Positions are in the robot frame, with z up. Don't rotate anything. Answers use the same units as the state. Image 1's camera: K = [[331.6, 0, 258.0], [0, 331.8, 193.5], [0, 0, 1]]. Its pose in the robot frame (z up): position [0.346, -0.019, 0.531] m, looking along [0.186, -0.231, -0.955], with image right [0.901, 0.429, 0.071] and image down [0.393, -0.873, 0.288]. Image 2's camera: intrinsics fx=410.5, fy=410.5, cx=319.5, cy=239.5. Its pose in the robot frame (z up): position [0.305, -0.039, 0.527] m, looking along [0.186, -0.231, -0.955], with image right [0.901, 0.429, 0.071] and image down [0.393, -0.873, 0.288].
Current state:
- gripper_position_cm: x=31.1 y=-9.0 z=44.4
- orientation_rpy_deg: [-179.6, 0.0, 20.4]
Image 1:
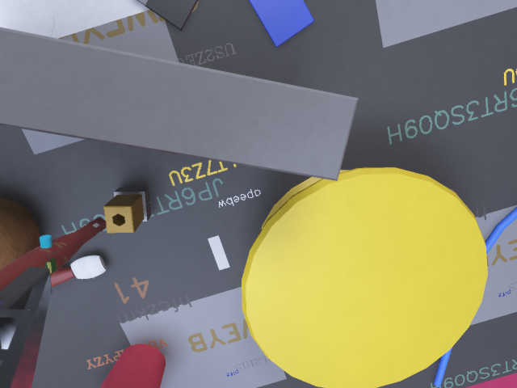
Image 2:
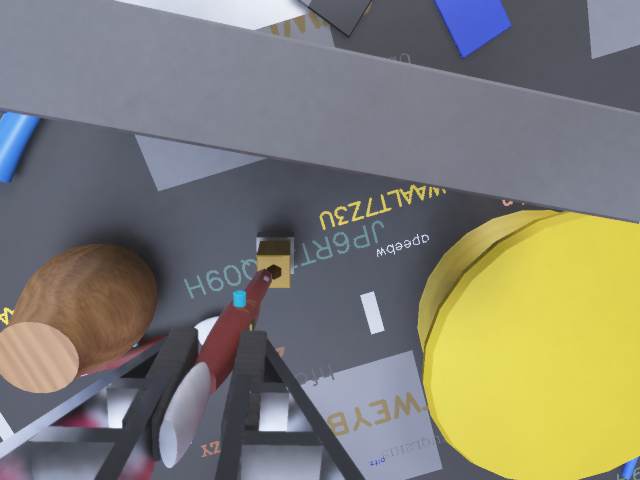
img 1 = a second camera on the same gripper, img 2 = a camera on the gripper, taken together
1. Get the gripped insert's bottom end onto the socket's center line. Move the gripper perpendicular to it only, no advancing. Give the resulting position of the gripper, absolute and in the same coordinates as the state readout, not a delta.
x=31.5 y=-9.2 z=44.4
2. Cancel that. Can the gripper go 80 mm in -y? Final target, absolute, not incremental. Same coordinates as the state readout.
x=31.1 y=-17.0 z=44.4
